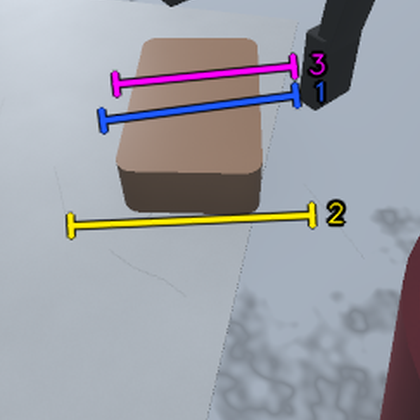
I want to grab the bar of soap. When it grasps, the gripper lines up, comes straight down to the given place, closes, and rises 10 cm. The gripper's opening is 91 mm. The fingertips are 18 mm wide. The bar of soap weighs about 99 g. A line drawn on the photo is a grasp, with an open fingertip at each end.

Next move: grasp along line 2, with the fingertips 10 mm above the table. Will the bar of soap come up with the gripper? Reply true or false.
false
